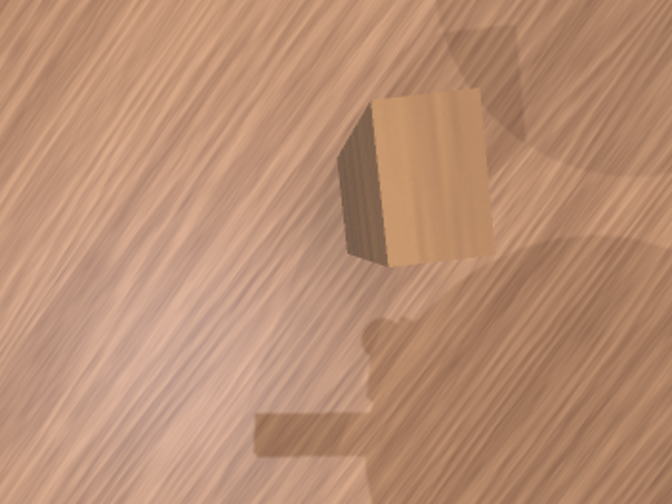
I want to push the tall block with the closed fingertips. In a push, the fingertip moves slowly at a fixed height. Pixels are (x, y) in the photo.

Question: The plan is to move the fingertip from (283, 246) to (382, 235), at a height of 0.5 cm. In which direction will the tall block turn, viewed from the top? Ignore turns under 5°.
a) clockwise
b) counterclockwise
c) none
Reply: b

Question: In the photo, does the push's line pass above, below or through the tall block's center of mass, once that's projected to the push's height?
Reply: Below it

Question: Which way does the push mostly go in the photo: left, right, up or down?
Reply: right
